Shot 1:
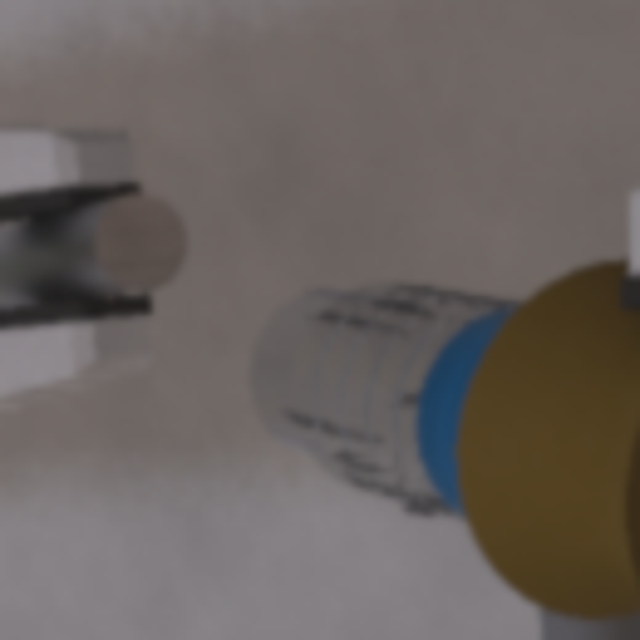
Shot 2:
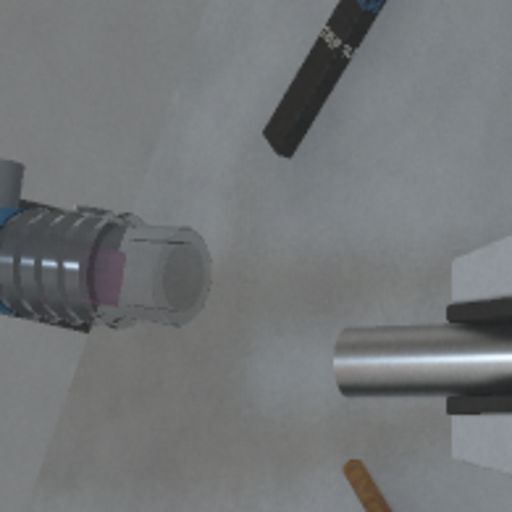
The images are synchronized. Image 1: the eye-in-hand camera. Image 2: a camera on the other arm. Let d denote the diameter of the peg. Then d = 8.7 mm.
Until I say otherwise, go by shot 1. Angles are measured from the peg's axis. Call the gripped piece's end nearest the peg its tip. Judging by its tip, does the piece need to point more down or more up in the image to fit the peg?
down

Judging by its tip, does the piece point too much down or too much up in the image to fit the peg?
up

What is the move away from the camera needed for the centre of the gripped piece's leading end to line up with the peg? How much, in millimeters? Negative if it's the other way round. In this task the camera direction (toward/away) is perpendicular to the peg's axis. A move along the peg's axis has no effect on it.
-5.2

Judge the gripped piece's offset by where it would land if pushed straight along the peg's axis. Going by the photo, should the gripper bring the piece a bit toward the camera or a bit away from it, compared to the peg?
A bit toward the camera, 5.2 mm.

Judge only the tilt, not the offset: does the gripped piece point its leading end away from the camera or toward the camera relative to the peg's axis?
Toward

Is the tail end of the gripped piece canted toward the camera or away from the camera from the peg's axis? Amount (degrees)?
Away, 5°
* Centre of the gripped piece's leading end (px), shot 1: (322,371)
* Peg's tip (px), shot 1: (141,242)
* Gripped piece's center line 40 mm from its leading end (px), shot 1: (599,438)
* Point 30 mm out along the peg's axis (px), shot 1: (261,219)
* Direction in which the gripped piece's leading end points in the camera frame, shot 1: [-0.37, -0.18, 0.91]
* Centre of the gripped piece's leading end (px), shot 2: (184,277)
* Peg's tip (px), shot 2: (348,362)
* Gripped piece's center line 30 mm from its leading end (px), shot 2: (22,262)
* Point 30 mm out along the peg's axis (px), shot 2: (142,367)
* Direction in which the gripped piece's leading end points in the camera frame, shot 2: [0.77, 0.14, -0.63]
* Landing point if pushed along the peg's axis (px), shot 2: (367,265)
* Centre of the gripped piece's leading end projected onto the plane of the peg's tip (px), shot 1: (210,375)

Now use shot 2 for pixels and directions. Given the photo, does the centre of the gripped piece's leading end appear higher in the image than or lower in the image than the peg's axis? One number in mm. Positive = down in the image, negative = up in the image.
-12.0

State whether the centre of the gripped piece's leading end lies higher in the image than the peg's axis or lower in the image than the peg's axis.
Higher

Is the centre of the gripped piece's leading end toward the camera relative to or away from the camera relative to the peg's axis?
Away

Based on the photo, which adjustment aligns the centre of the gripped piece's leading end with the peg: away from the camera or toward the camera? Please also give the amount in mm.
Toward, 6.4 mm
